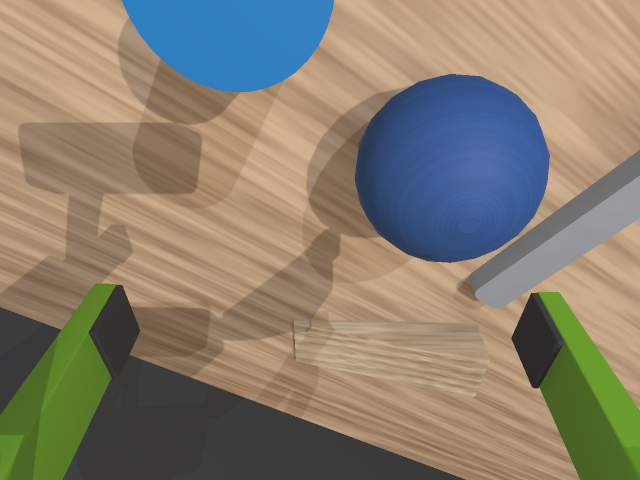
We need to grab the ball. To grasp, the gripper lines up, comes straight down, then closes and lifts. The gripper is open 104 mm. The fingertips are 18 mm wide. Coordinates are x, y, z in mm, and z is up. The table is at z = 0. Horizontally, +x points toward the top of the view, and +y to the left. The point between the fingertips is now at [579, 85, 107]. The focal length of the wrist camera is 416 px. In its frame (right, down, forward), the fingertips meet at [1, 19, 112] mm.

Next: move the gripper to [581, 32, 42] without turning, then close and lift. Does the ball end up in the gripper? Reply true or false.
true

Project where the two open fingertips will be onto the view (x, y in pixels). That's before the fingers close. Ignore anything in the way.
[328, 183] and [598, 187]

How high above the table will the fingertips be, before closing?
42 mm

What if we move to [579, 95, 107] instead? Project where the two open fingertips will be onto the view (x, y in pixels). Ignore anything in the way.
[94, 307] and [480, 315]

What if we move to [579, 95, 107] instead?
[93, 307] and [479, 315]

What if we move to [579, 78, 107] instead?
[156, 308] and [544, 316]

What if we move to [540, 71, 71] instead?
[227, 309] and [493, 314]
